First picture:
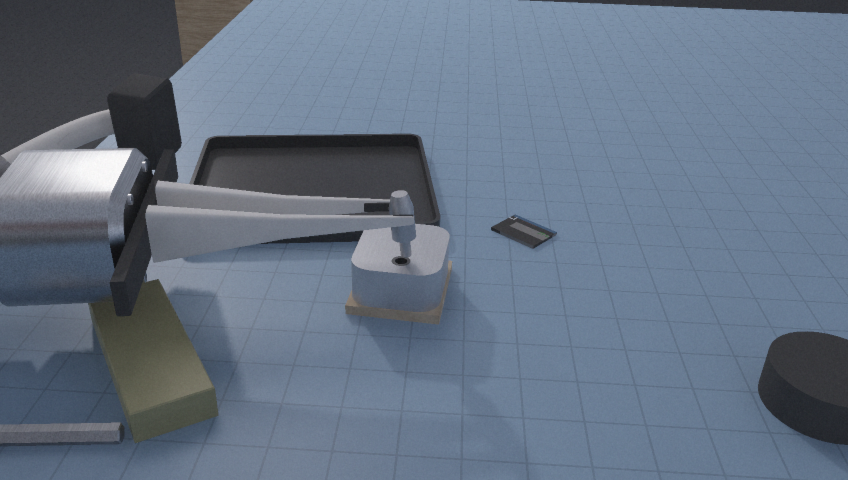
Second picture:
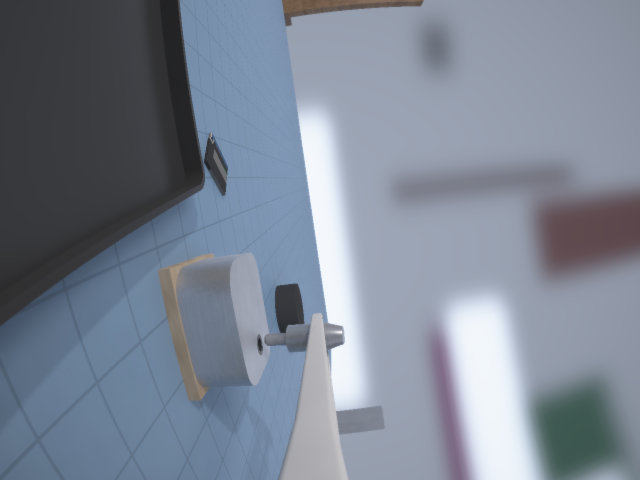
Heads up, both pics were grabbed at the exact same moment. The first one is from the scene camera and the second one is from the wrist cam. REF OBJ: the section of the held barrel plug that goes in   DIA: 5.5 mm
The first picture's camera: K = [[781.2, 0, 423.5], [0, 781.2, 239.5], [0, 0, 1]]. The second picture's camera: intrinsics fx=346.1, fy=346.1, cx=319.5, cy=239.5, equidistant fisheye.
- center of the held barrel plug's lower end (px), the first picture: (406, 256)
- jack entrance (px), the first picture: (401, 261)
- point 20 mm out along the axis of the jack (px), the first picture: (401, 225)
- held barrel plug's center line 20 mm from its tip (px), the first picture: (402, 220)
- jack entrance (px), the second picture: (259, 344)
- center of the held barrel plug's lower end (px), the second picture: (265, 339)
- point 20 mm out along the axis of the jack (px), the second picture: (305, 340)
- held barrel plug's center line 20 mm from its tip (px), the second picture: (310, 337)
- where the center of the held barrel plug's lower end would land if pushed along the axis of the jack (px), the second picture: (260, 340)
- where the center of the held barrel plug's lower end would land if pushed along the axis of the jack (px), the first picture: (406, 260)
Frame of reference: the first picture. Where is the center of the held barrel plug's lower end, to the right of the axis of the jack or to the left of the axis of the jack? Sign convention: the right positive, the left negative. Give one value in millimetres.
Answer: 3
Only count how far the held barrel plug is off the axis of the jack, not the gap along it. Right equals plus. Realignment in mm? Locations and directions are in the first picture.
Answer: -3 mm
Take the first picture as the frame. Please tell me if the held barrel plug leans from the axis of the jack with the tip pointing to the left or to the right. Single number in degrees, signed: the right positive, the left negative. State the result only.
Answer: 7
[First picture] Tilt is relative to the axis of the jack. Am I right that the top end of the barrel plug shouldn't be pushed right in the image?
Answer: No
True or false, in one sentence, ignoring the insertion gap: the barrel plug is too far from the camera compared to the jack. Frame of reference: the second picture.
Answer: True, it is too far from the camera.
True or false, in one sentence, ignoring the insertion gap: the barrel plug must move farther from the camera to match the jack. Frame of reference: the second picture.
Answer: False, it must not move farther from the camera.
